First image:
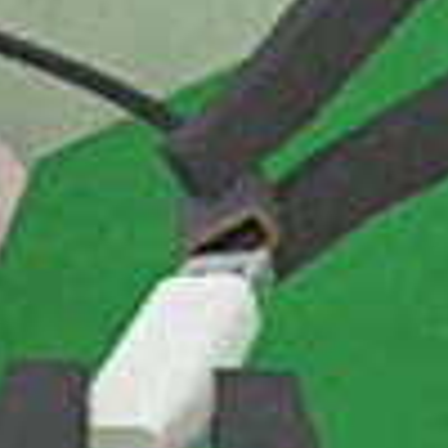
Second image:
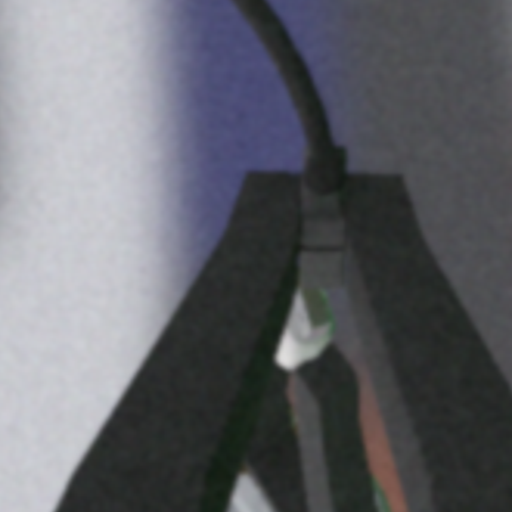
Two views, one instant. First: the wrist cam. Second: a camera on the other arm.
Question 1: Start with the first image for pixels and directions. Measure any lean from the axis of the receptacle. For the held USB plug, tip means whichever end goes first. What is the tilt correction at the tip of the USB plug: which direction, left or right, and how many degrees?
Left, 17°
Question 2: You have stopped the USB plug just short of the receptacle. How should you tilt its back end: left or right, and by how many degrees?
Right, 17°
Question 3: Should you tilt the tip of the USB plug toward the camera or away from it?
away
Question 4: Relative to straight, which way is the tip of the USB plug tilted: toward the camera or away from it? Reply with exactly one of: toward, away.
toward
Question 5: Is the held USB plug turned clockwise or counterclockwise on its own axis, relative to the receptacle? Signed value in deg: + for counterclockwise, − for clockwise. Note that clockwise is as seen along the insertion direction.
-20
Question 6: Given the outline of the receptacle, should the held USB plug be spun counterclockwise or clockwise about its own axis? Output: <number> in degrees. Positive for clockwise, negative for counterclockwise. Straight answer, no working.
-20
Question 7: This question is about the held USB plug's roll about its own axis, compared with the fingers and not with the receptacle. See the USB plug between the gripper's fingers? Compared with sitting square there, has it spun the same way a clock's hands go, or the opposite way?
It has spun the opposite way to a clock's hands, by 16°.
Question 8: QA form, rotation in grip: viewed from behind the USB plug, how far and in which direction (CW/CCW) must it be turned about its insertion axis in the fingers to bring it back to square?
16° CW
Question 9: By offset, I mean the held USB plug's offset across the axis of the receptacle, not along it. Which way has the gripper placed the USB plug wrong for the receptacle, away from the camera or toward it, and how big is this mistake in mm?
Toward the camera, 2.5 mm.
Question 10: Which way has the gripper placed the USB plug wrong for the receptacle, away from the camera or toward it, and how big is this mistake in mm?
Toward the camera, 2.5 mm.
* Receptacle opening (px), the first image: x=227, y=246
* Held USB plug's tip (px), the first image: x=232, y=268
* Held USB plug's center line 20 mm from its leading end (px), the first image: x=190, y=337
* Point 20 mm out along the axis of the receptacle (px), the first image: x=232, y=305
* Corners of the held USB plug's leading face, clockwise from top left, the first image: x=188, y=257, x=269, y=250, x=275, y=279, x=196, y=285
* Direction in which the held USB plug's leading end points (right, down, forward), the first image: [0.32, -0.40, 0.86]
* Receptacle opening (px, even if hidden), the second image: x=323, y=253
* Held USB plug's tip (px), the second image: x=311, y=296
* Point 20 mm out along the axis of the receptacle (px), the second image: x=322, y=306
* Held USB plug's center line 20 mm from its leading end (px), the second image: x=301, y=317
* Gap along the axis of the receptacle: 13.1 mm
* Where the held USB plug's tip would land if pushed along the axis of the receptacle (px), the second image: x=311, y=260
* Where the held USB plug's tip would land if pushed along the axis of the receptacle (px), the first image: x=229, y=231
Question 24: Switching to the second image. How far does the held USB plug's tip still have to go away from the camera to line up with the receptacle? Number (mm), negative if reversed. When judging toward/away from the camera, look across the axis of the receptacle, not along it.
1.5
